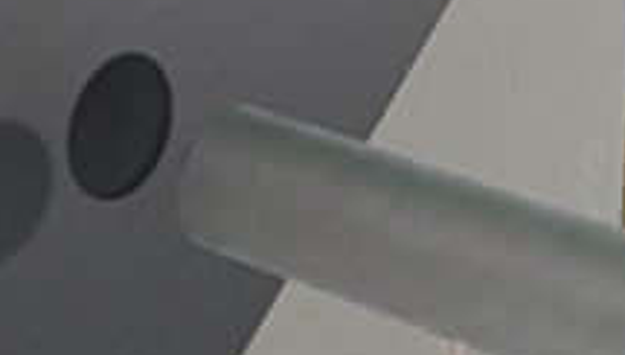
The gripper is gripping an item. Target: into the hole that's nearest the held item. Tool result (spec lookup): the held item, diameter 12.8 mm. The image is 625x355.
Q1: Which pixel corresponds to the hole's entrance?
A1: [121, 126]
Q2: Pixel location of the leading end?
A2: [215, 171]
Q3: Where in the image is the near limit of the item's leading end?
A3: [181, 162]
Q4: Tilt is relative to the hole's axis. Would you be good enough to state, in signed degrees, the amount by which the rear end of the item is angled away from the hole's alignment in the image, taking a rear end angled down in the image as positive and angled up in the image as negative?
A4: +2.5°
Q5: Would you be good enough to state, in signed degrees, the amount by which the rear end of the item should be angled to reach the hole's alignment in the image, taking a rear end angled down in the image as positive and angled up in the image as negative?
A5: -2.5°
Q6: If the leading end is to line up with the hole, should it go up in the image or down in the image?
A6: up
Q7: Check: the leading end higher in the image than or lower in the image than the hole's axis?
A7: lower
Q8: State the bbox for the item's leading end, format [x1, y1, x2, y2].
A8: [176, 115, 251, 227]
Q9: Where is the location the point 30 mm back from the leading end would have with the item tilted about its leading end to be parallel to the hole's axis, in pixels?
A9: [506, 257]
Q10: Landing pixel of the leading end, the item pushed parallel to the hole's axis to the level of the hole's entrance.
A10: [113, 141]
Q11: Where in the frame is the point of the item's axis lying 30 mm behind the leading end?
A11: [507, 275]
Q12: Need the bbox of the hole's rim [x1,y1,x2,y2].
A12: [66, 52, 173, 201]
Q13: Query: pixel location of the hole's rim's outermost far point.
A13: [168, 140]
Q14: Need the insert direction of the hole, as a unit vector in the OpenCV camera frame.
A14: [-0.83, -0.17, 0.53]
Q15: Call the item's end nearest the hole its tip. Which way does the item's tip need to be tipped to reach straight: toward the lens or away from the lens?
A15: Away from the lens, by 2.0°.
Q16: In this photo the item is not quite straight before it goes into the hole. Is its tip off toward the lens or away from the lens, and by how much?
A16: Toward the lens, 2.0°
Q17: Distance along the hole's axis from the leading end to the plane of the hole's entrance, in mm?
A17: 12.2 mm
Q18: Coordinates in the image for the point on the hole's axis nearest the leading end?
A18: [223, 156]
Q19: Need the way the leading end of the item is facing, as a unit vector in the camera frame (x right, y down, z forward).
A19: [-0.83, -0.22, 0.51]
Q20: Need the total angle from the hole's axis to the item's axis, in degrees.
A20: 3.3°
